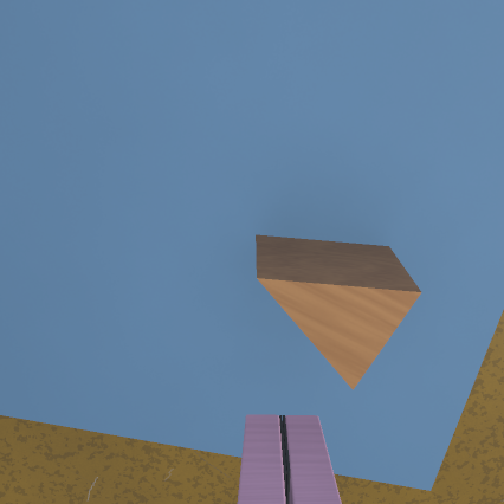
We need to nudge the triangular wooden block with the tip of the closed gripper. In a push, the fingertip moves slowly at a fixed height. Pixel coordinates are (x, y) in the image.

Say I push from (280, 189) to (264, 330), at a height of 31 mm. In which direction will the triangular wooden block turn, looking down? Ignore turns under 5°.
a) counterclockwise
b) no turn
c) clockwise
a
